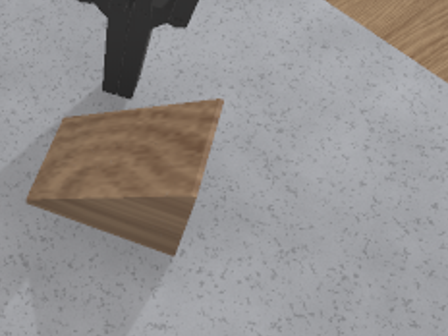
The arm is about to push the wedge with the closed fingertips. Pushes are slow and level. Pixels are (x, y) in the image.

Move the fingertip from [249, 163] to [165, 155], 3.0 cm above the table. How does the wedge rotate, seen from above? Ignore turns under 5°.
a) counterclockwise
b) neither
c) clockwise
b
